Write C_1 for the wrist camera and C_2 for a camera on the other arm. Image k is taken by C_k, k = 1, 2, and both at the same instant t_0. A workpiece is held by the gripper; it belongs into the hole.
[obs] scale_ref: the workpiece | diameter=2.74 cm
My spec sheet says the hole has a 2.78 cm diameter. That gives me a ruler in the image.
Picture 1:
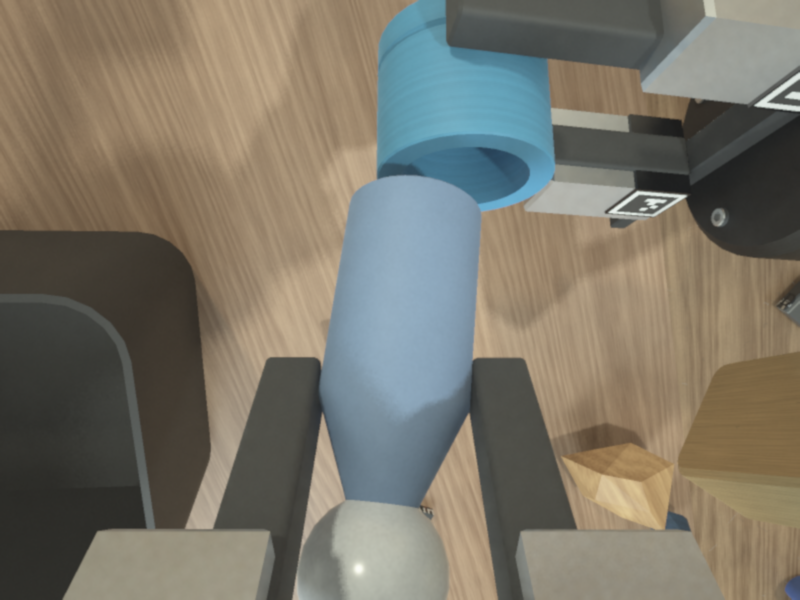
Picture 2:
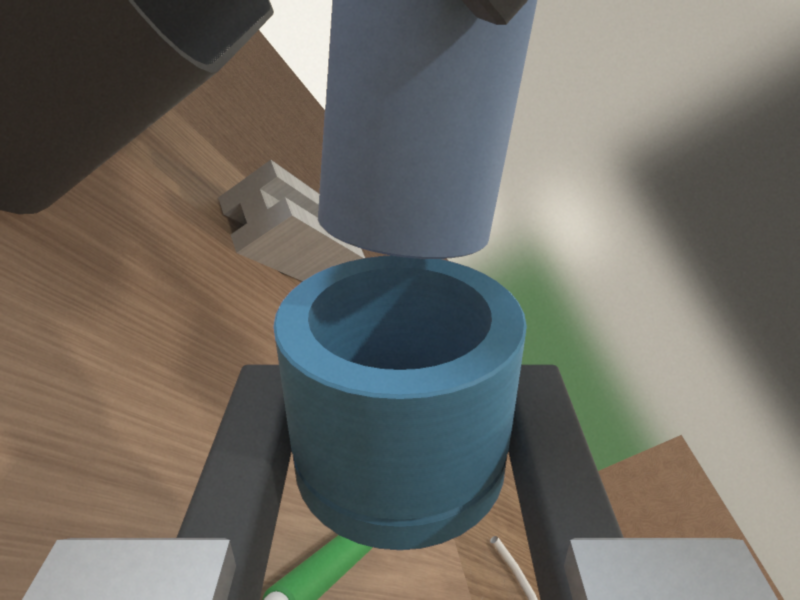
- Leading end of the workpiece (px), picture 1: (415, 212)
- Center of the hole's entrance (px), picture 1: (464, 179)
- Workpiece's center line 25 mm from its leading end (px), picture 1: (402, 325)
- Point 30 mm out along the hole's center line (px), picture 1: (468, 315)
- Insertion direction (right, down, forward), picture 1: [0.00, -0.97, 0.24]
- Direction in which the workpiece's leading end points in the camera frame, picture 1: [0.11, -0.92, 0.38]
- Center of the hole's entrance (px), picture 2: (399, 311)
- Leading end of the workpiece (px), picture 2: (403, 228)
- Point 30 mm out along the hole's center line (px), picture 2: (399, 108)
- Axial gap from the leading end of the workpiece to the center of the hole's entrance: 9 mm
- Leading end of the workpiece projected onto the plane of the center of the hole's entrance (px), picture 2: (403, 276)
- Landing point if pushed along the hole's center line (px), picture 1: (415, 174)
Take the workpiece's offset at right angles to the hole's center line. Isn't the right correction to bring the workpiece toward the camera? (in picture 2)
Yes
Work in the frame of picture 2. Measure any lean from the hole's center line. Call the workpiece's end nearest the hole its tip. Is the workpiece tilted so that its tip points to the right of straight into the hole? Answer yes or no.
no
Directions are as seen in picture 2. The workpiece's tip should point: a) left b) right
b
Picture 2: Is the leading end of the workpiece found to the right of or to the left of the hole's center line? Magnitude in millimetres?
Right, 1 mm
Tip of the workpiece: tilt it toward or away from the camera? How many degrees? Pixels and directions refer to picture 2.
Away, 7.6°
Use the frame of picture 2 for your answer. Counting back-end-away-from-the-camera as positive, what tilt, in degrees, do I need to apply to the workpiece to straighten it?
-7.6 degrees
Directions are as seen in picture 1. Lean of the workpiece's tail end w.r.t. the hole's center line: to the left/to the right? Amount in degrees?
Left, 5.5°
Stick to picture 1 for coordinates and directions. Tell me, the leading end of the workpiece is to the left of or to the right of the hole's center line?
Left
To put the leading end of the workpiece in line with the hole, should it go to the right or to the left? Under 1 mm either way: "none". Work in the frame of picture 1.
Right
